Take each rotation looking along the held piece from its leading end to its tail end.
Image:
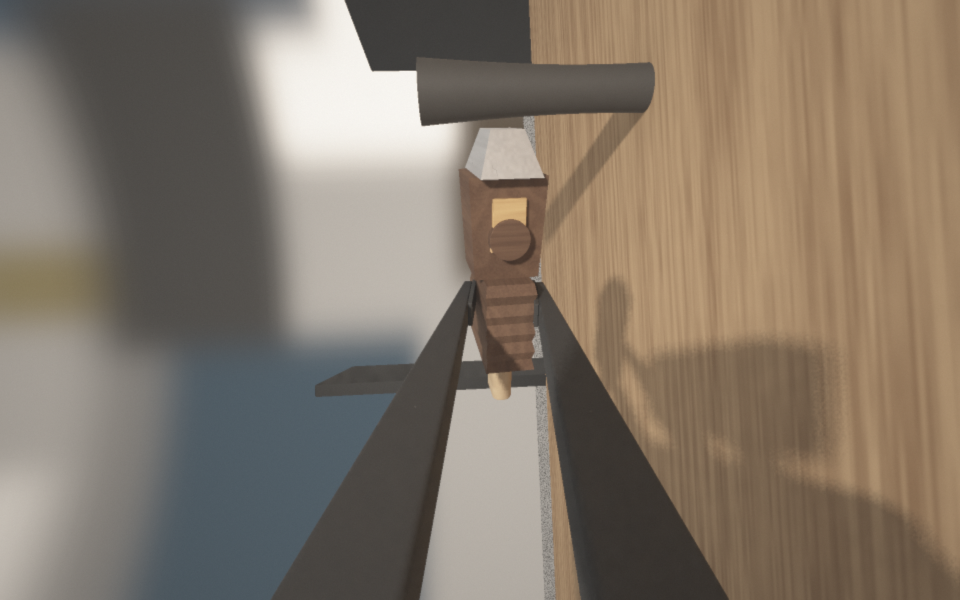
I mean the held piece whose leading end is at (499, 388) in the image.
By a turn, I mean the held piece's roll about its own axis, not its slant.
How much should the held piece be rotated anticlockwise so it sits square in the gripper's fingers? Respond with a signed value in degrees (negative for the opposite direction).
+12
